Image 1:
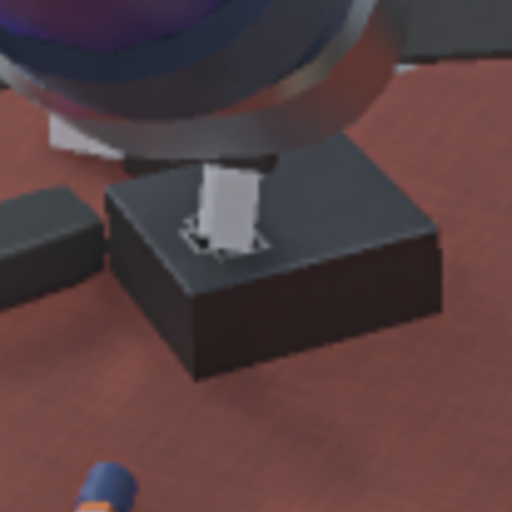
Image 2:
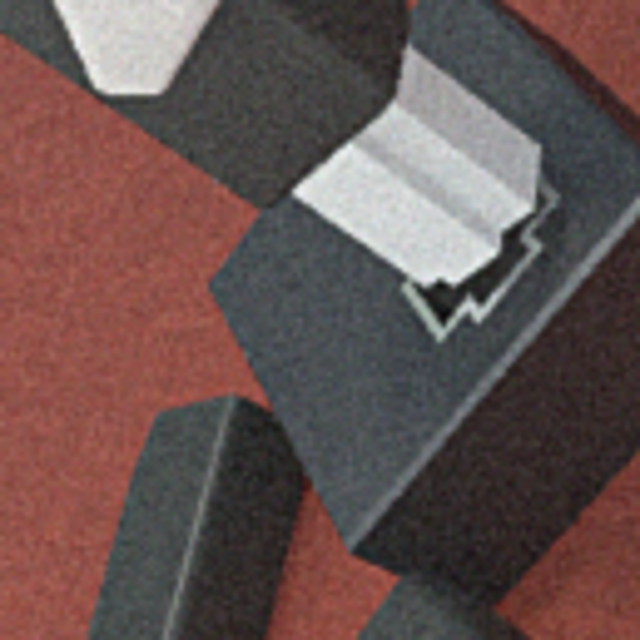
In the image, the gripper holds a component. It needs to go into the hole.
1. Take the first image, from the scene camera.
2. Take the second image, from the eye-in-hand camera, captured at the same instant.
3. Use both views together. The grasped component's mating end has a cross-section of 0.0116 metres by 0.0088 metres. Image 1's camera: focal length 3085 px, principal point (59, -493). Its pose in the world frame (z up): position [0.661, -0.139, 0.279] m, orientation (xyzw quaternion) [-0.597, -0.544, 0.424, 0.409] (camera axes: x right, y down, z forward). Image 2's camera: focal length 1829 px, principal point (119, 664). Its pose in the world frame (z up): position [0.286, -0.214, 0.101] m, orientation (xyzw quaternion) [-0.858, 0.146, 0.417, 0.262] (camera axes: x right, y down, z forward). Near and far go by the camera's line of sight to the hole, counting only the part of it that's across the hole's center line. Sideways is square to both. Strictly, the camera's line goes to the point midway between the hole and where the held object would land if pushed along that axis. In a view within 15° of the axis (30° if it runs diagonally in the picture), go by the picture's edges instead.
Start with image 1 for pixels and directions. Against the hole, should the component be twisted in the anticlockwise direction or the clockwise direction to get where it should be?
anticlockwise
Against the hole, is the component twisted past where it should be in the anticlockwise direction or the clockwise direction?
clockwise
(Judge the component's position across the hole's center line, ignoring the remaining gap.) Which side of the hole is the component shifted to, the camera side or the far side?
The camera side, 1.6 mm.
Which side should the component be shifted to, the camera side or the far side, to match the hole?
The far side, 1.6 mm.
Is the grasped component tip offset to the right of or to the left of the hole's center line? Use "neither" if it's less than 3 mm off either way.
neither
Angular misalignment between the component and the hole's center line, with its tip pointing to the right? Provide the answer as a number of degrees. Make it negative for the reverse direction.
-9
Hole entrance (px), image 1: (227, 233)
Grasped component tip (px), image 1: (232, 233)
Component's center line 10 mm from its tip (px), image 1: (239, 177)
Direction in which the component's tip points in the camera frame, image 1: [-0.09, 0.96, 0.27]
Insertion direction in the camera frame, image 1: [0.06, 0.95, 0.31]
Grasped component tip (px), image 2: (484, 219)
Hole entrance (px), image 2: (477, 244)
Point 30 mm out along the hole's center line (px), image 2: (179, 52)
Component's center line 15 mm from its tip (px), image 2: (337, 111)
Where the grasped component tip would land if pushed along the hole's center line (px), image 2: (492, 224)
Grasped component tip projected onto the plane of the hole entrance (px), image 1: (232, 238)
